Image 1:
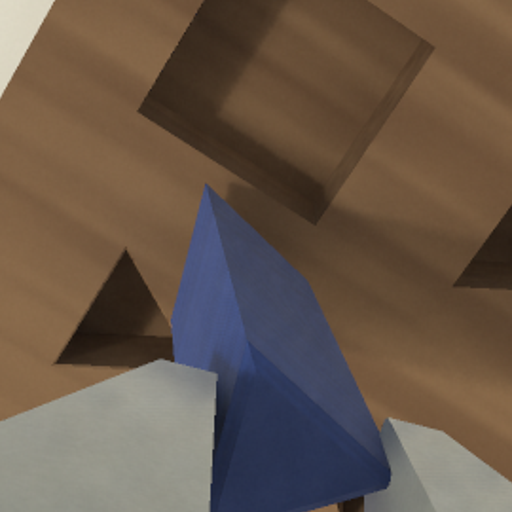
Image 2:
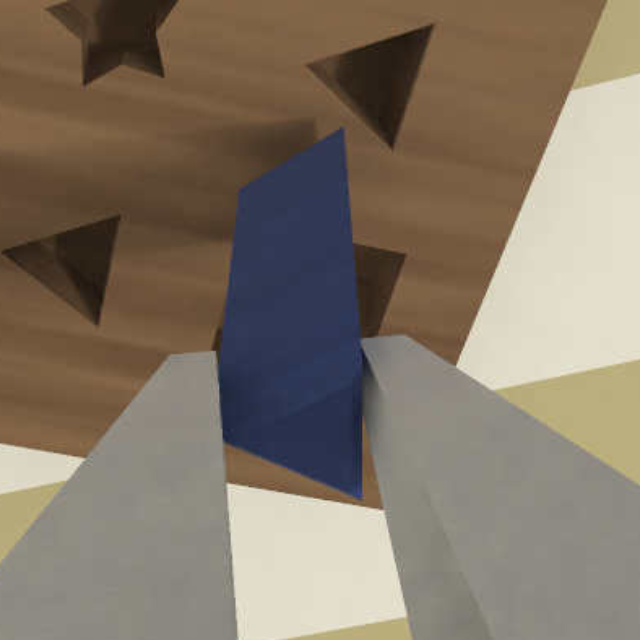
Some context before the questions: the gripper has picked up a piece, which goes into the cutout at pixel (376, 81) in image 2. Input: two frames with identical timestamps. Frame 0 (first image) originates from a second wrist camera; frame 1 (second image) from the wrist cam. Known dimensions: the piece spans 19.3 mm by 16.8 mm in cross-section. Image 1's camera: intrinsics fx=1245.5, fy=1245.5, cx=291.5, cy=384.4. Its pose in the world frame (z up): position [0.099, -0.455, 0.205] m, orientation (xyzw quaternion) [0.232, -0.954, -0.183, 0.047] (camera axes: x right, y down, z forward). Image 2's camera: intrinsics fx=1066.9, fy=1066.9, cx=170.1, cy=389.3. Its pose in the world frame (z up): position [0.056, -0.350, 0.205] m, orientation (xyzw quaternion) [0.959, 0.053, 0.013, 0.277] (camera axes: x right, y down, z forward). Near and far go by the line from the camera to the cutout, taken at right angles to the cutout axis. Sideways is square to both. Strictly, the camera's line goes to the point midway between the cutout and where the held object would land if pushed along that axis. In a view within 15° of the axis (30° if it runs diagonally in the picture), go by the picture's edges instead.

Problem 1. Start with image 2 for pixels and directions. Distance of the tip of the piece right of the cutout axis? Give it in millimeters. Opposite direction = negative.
-15.5

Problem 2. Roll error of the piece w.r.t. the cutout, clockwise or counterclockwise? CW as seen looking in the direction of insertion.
Counterclockwise

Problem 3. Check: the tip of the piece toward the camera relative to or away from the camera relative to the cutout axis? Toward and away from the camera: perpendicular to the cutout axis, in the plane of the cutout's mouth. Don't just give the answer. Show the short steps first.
Image 2: leading end at [308, 182], cutout at [376, 81]
Image 1: leading end at [227, 259], cutout at [125, 329]
Let g be the gap along the axis, d the offset away from image 2's camera, and s the offset to the right in image 2
s ≈ -15.5 mm
In image 2 it looks 8.1 mm out along the axis: 0.33 g + 0.94 d + 0.13 s = 8.1
In image 1 it looks -13.6 mm out along the axis: 0.35 g - 0.84 d + 0.41 s = -13.6
Solving: g = 2.8 mm, d = 9.8 mm
Final answer: Away

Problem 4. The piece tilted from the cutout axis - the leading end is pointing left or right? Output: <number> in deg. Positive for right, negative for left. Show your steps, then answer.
Leading end at [308, 182]
50 mm back along its center line: [310, 354]
If it were straight, that would be at [352, 335]
The difference has a component of 46.6 px left
At about 8.27 px/mm, that's 46.6 / 8.27 = 5.6 mm
Its rear end leans asin(5.6 / 50) = 6° that way, so its leading end points right
Final answer: 6

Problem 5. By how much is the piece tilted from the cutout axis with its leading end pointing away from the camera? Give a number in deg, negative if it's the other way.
-1
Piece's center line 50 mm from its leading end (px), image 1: [263, 391]
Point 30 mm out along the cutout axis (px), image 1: [95, 413]
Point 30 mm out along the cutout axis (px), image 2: [413, 147]
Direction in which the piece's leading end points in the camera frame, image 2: [0.10, -0.58, 0.81]
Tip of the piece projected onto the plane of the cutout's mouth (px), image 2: [306, 176]
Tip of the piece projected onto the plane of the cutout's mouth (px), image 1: [228, 253]

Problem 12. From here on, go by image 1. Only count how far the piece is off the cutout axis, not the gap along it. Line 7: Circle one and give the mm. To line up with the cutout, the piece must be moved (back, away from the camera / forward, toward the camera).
Back, away from the camera, 14.6 mm

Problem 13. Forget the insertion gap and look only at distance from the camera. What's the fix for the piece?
Move it away from the camera.
